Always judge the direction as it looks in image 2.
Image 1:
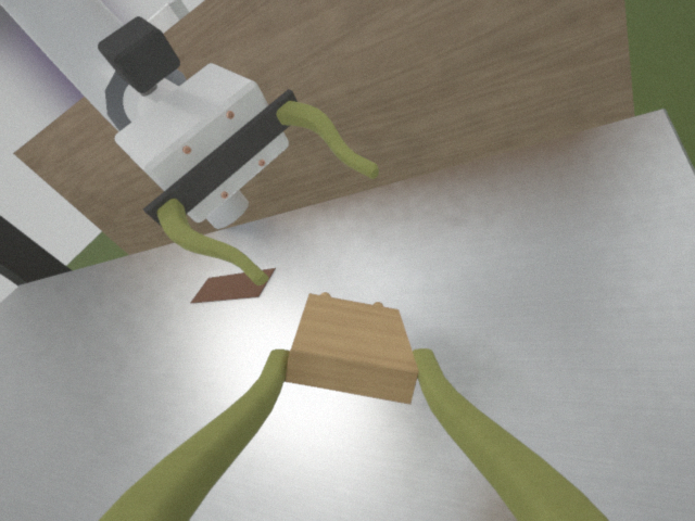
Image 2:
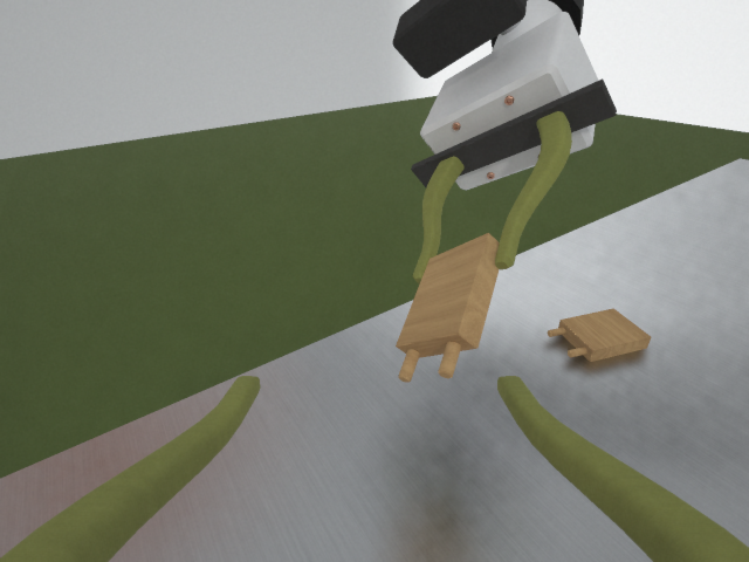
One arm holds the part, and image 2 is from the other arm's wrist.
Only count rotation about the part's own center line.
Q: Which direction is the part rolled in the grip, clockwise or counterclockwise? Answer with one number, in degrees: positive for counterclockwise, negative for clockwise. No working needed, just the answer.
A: 11
